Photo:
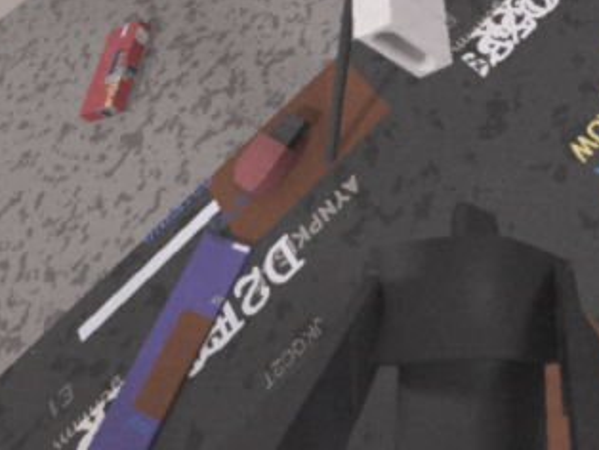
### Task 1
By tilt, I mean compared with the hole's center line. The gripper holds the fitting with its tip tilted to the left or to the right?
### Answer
The tip is tilted to the right.
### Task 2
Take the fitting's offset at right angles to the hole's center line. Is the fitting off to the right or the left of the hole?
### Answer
It's off to the right.
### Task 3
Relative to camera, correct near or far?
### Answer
Near
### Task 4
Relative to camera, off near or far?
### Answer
Far
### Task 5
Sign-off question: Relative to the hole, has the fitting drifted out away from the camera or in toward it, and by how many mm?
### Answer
Out away from the camera, 15 mm
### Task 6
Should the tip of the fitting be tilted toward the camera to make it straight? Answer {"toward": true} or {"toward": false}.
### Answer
{"toward": false}
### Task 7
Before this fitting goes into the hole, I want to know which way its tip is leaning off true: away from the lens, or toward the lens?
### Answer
Toward the lens
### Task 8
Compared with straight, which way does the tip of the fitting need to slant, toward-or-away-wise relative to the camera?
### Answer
Away from the camera
